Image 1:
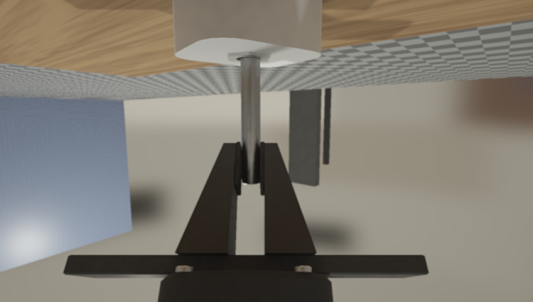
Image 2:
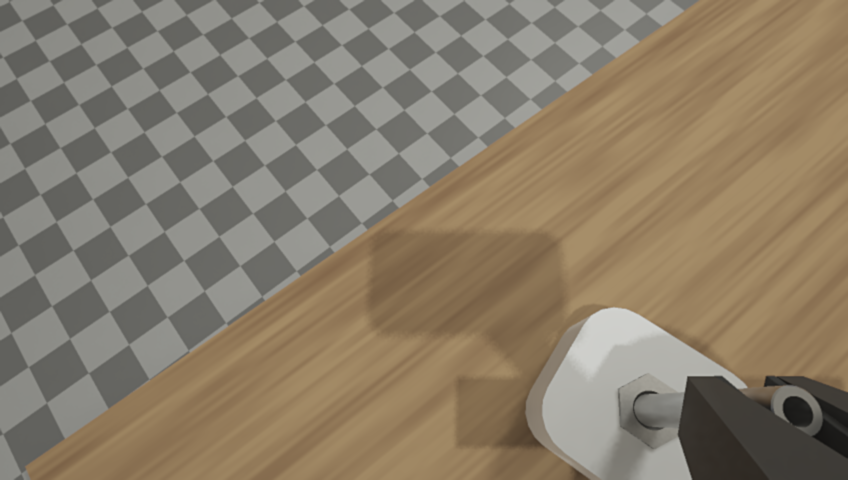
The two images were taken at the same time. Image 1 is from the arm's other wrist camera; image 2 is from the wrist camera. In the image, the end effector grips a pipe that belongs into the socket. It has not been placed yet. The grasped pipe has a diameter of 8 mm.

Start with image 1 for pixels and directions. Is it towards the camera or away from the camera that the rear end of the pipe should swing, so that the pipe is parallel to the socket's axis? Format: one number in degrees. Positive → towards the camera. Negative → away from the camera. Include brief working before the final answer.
Tip at x=250, y=59
50 mm back along its center line: x=251, y=180
If it were straight, that would be at x=251, y=180
The difference has a component of 0.1 px away from the camera
At about 0.55 px/mm, that's 0.1 / 0.55 = 0.2 mm
Its rear end leans asin(0.2 / 50) = 0° that way
Final answer: 0
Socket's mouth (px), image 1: x=248, y=59
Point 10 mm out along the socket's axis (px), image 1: x=248, y=84
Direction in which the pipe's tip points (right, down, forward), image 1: [0.00, -0.99, -0.14]
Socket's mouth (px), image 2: x=651, y=410
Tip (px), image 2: x=649, y=410
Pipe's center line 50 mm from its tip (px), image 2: x=794, y=411
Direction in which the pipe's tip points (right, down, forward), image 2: [0.00, 0.35, 0.94]
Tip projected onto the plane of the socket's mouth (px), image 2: x=649, y=410
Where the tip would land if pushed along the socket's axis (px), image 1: x=250, y=59
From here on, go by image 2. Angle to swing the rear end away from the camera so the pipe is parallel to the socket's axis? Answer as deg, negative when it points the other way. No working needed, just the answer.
0
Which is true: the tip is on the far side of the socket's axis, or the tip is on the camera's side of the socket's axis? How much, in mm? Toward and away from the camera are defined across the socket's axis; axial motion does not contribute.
Camera's side, 0.7 mm
